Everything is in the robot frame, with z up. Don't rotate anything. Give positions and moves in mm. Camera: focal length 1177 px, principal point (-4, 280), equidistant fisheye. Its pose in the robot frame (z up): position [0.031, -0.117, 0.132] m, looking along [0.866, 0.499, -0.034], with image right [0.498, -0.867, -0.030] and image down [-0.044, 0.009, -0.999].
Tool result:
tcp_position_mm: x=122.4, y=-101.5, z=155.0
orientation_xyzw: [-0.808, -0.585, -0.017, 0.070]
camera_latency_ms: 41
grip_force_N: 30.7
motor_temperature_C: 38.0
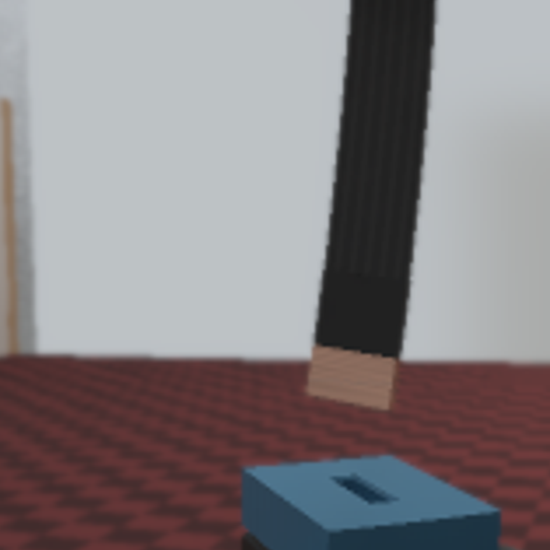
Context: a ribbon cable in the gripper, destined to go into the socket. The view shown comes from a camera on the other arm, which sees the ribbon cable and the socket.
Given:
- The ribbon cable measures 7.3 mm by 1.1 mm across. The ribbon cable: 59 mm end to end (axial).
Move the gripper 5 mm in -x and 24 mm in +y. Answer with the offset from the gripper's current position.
x=-5.0, y=24.0, z=0.0

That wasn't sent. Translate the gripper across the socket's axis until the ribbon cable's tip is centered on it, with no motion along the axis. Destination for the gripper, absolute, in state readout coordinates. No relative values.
x=121.2, y=-103.0, z=154.9
